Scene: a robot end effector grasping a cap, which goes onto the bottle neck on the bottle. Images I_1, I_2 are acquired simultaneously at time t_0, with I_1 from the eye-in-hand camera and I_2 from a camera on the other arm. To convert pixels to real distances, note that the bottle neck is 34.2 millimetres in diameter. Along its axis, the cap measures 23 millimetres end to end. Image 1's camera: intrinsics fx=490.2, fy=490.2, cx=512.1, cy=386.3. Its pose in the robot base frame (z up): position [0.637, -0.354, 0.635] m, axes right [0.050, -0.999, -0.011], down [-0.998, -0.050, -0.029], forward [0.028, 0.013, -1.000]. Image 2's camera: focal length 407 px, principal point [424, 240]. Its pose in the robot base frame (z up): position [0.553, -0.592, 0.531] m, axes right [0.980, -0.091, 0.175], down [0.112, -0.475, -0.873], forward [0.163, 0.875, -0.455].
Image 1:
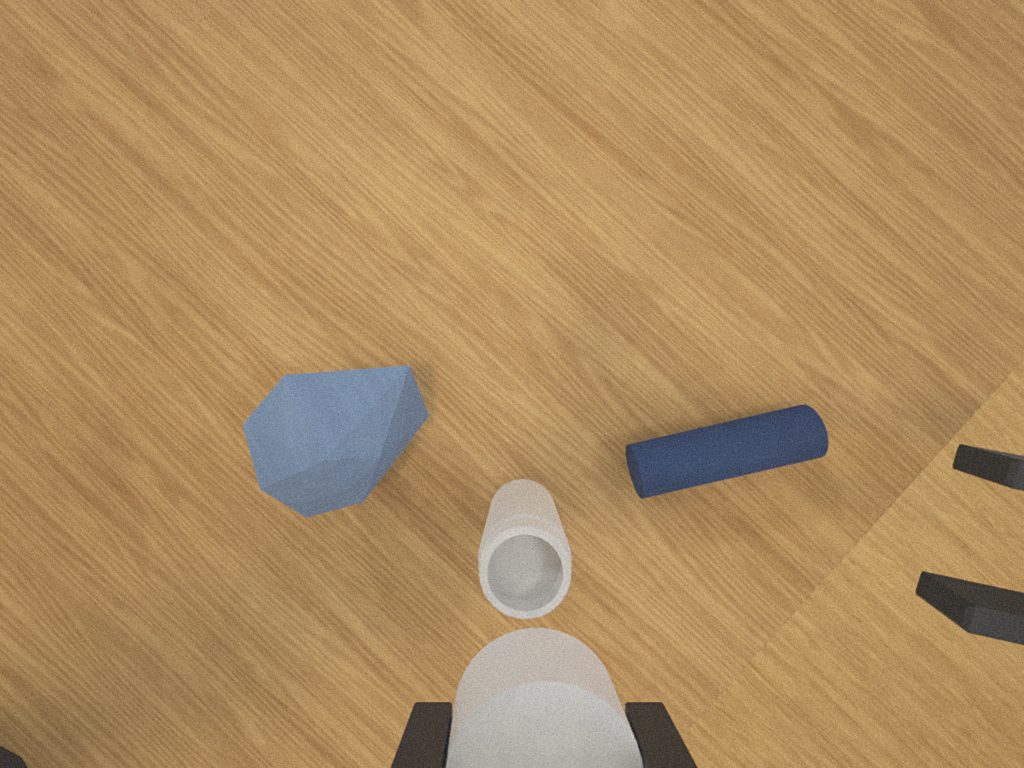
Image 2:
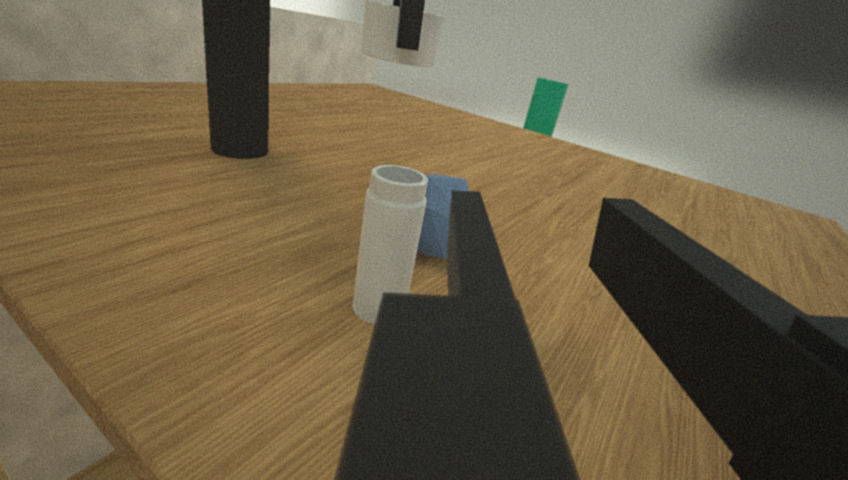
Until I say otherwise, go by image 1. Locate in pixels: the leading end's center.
[535, 709]
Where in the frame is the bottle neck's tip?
[525, 572]
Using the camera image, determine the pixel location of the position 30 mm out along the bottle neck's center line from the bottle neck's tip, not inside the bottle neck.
[526, 607]
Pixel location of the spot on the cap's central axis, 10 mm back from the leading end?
[539, 737]
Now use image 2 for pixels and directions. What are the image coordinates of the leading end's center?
[398, 58]
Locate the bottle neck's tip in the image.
[400, 174]
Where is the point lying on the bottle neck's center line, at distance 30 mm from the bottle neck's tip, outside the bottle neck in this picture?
[407, 124]
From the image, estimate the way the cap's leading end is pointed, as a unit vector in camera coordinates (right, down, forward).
[-0.18, 0.85, 0.49]
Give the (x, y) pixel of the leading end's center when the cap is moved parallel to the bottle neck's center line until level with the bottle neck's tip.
[382, 173]
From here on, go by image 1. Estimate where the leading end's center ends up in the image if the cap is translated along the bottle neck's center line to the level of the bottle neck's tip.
[529, 601]
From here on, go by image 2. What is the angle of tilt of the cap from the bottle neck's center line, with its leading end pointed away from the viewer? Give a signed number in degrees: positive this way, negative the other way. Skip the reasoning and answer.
2
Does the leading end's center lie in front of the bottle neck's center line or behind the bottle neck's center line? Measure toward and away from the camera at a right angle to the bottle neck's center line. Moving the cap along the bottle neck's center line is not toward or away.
In front
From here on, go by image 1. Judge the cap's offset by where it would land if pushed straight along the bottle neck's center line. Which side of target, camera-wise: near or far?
Far.
